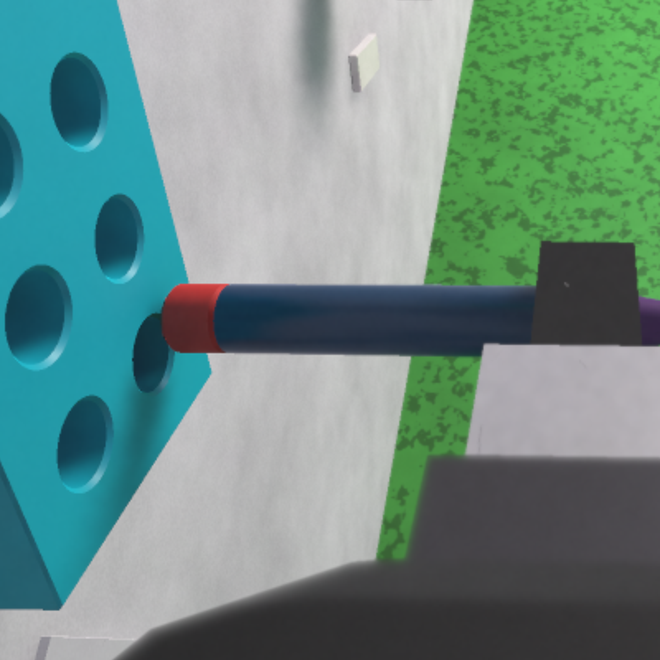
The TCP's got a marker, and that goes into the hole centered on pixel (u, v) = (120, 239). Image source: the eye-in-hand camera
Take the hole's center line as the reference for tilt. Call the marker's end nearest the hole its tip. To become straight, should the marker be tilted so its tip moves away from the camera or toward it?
It should be tilted so its tip moves toward the camera.
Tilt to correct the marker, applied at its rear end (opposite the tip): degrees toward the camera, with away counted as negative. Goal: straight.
-6°
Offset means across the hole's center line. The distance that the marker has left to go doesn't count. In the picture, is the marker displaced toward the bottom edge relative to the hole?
Yes
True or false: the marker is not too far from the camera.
False
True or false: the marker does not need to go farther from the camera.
True
